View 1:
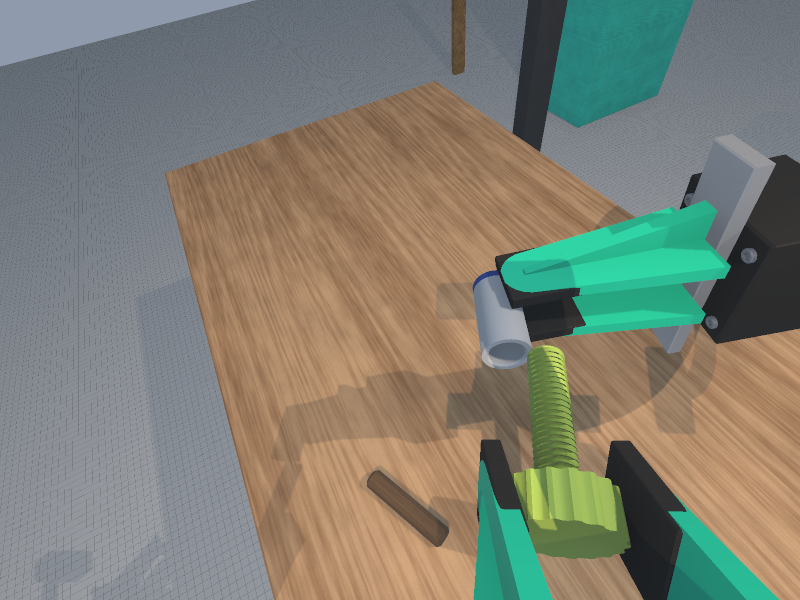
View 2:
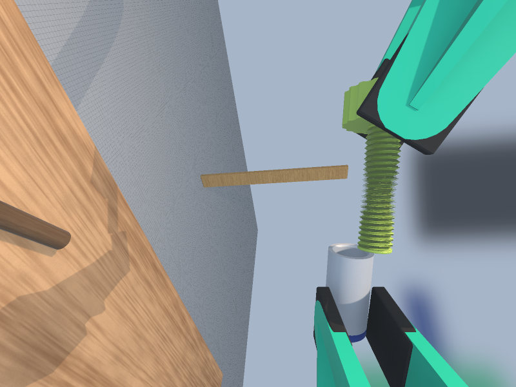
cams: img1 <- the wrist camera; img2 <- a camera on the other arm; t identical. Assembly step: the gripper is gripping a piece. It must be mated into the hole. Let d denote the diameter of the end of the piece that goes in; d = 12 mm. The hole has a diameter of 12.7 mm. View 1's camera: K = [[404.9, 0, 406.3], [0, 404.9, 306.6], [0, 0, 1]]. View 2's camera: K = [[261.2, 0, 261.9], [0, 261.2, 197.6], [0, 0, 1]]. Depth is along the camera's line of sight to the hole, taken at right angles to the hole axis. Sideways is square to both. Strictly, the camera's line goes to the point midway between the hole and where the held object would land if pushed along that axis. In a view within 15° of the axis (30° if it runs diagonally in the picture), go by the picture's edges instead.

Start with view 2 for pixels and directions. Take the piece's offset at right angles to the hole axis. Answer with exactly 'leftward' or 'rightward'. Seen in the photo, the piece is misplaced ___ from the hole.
rightward

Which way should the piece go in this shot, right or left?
It should go left.

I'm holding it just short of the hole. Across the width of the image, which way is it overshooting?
To the right.

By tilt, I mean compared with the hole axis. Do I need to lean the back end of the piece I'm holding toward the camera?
Yes.

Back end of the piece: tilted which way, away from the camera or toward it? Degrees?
Away from the camera, 8°

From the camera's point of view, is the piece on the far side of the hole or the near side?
The near side

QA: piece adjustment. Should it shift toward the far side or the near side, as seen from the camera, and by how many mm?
Far side, 9 mm
